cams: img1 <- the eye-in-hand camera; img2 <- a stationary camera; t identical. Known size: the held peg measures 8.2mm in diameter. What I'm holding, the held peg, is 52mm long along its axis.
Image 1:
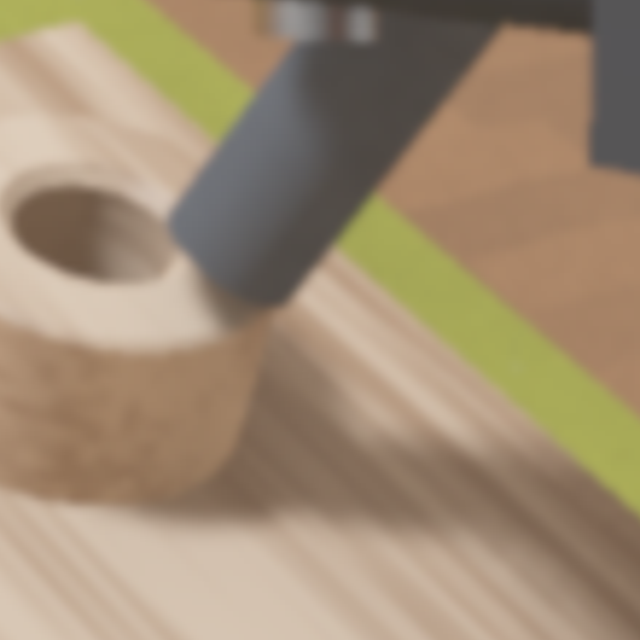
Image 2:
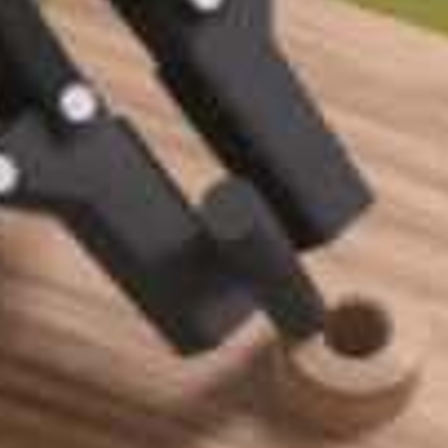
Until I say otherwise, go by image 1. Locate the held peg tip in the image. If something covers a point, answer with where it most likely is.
(229, 256)

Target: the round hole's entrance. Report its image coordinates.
(97, 222)

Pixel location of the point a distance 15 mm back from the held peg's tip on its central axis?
(389, 45)

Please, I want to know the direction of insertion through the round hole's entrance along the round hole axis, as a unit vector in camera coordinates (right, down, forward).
[-0.15, 0.84, 0.52]

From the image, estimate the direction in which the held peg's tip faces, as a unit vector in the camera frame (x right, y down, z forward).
[-0.50, 0.77, 0.40]

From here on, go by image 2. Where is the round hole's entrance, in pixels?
(355, 327)

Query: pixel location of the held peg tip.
(299, 314)

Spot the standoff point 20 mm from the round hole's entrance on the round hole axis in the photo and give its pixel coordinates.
(369, 251)

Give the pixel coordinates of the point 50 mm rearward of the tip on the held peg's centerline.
(233, 212)

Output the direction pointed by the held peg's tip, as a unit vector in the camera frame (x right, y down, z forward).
[0.24, 0.13, 0.96]

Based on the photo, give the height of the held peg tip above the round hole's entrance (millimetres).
2.5 mm

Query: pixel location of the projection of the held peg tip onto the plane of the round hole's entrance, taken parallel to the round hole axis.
(297, 323)

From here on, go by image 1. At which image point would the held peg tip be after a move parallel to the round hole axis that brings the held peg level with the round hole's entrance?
(219, 292)

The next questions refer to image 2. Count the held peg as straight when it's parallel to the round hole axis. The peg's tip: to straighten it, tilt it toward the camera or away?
Toward, by 18°.

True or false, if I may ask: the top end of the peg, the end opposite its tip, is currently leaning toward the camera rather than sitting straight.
True

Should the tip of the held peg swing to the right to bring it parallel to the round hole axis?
No

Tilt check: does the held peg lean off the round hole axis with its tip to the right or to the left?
Right

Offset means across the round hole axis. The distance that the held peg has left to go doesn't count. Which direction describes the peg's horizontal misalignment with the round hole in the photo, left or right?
Left

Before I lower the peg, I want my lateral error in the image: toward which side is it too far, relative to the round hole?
The left.
